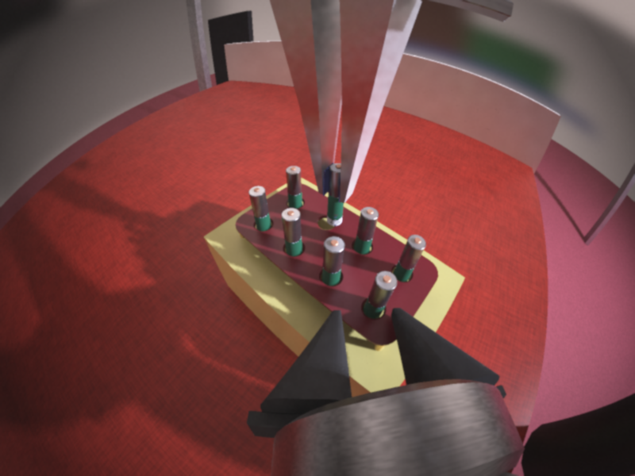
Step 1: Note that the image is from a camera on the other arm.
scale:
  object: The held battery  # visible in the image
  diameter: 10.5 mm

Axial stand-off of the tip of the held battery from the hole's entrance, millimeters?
2 mm

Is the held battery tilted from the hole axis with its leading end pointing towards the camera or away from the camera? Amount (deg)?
0°

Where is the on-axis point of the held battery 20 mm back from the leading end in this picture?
(336, 198)

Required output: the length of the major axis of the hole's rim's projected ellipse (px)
17

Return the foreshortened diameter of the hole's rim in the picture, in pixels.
12

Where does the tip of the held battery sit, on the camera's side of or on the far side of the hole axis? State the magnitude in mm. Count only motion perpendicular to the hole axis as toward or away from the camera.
1 mm to the far side

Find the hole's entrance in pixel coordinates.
(326, 222)

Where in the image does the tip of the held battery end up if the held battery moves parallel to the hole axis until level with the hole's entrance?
(334, 222)

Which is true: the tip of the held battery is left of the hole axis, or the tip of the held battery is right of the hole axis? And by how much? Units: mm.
5 mm right

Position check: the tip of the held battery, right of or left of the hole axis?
right

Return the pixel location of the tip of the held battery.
(334, 220)

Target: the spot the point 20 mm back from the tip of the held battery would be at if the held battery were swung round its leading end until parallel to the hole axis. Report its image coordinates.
(336, 198)

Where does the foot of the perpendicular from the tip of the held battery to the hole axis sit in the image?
(326, 220)

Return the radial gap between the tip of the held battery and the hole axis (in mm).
5
